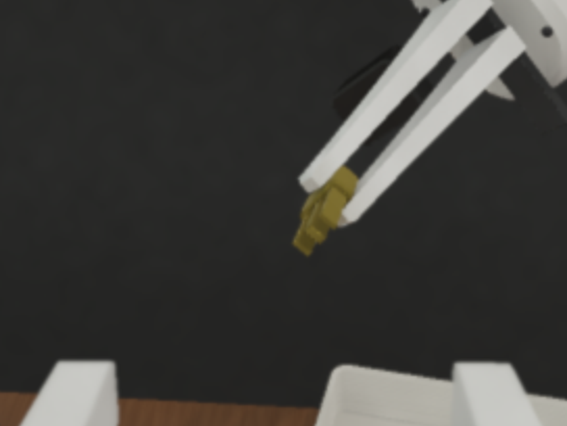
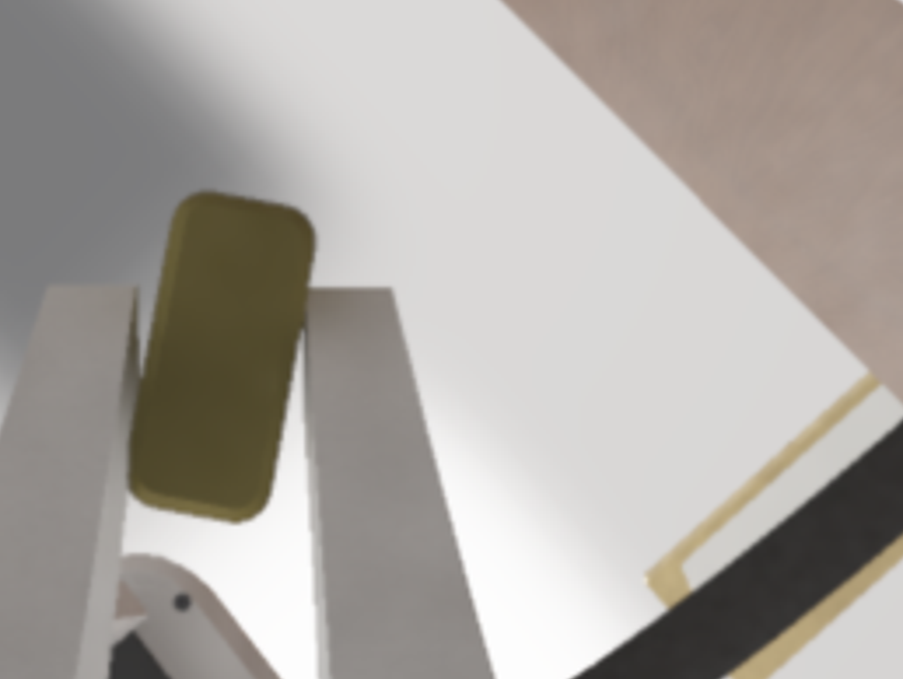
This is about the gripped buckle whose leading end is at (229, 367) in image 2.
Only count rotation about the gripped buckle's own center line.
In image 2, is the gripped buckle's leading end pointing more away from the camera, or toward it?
Away

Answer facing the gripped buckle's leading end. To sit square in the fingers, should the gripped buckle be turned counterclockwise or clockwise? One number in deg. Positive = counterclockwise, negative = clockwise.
-10.3

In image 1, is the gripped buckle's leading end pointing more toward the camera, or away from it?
Toward
